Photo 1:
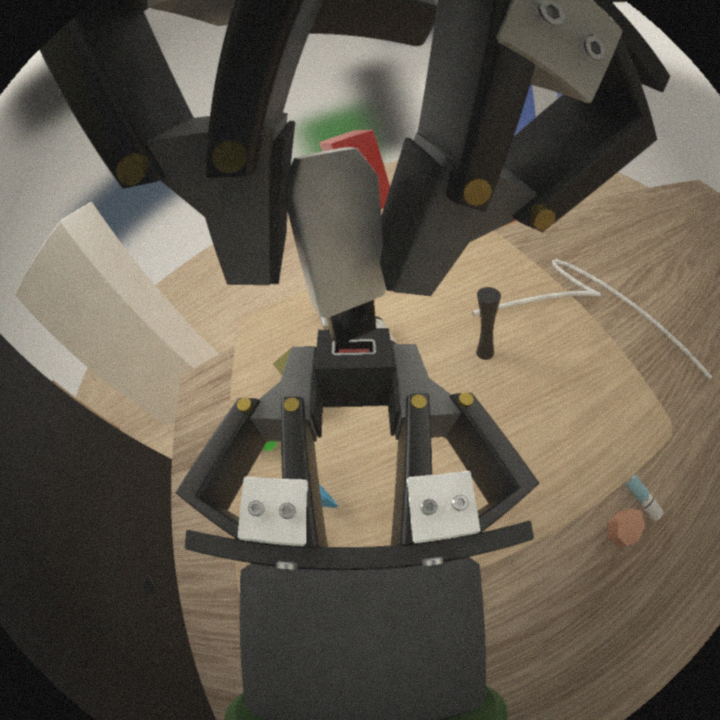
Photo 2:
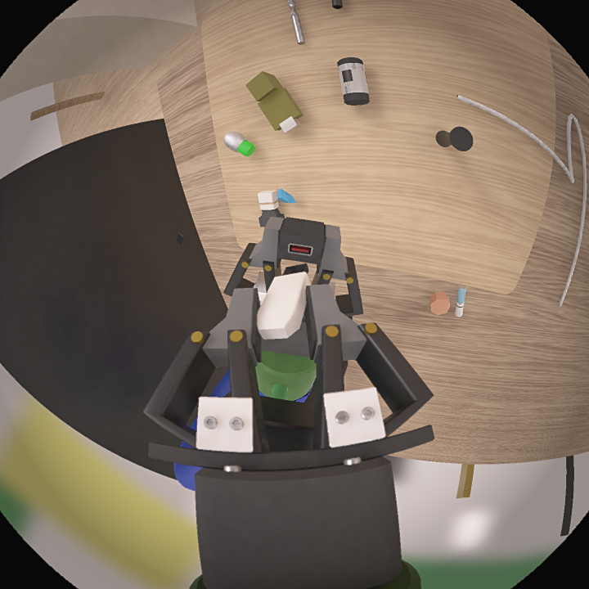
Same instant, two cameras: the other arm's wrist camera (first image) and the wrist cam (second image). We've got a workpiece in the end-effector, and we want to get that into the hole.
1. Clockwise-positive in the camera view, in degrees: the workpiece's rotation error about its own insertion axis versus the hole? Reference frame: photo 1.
-25°

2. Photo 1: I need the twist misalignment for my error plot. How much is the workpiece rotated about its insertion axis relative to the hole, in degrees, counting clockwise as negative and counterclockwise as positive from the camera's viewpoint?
25°

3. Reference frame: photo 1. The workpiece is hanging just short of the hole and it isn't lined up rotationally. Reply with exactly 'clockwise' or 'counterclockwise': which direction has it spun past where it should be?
counterclockwise

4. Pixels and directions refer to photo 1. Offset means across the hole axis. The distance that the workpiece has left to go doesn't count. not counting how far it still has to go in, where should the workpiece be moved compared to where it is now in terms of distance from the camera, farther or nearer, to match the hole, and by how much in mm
farther, 5.0 mm

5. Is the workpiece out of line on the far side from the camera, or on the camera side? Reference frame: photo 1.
On the camera side, 5.0 mm.

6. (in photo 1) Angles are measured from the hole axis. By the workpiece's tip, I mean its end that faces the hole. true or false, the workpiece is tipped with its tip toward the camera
true

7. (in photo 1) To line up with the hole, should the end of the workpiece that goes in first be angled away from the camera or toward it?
away

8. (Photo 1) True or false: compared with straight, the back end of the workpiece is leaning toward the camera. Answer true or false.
false

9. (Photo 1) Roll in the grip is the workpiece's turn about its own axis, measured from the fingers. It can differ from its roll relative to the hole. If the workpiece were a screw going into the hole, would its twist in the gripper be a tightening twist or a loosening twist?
It would be a loosening twist of 19 degrees.

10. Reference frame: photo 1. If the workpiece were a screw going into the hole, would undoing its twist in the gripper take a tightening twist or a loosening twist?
It would take a tightening twist of 19 degrees.

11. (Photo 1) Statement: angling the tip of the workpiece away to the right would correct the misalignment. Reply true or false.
false
